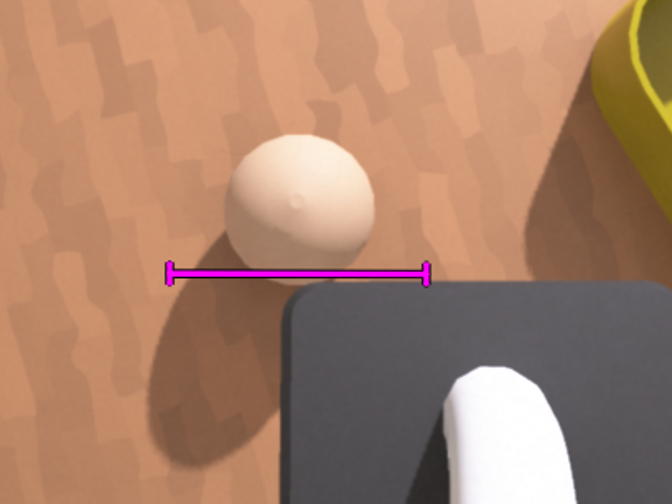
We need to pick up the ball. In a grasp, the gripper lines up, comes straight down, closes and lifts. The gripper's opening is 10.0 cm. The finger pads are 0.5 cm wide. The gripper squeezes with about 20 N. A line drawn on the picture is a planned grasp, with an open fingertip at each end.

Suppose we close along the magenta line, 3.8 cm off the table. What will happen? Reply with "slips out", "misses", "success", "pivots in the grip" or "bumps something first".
slips out
